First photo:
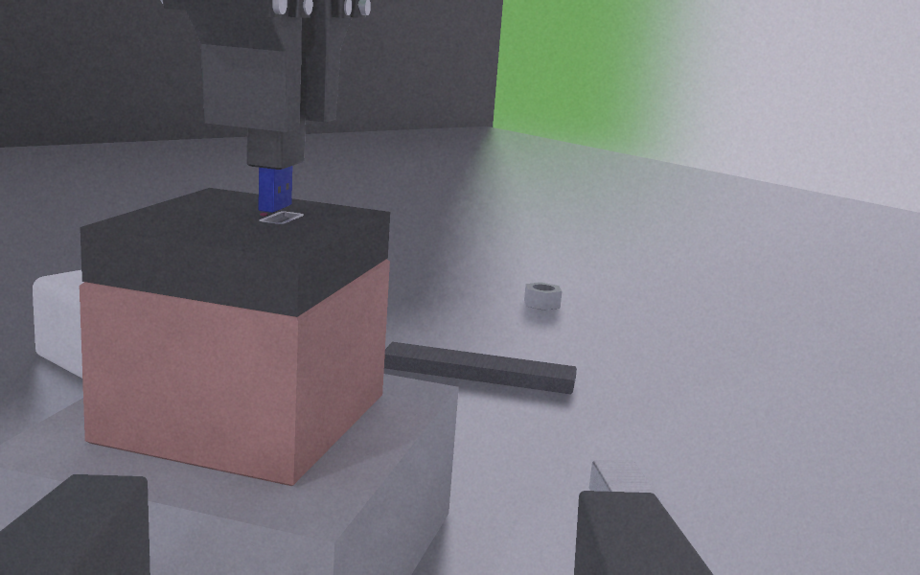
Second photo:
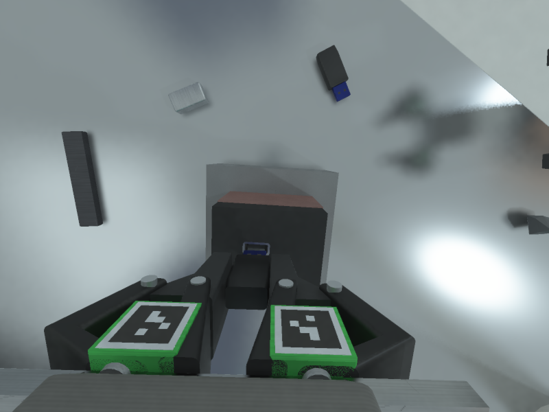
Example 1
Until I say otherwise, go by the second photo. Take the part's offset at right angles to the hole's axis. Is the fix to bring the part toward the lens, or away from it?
Toward the lens, 2 mm.
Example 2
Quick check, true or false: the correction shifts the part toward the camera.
True
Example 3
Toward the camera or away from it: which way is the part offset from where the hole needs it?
Away
